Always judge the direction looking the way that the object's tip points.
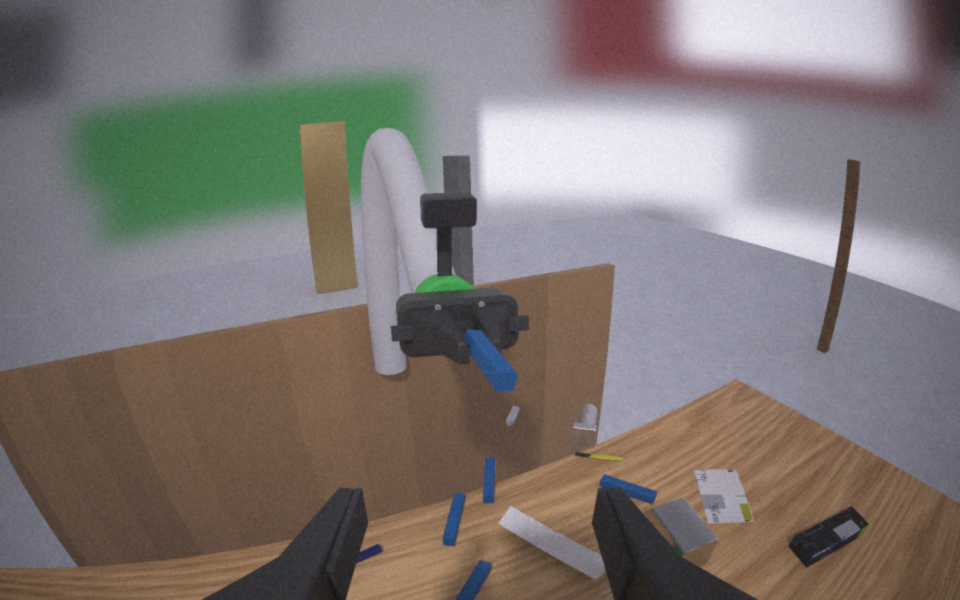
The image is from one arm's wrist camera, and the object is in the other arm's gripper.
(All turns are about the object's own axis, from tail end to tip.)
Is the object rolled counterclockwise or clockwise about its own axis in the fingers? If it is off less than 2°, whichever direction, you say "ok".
counterclockwise
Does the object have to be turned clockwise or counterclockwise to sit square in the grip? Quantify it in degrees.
clockwise, 12.0°
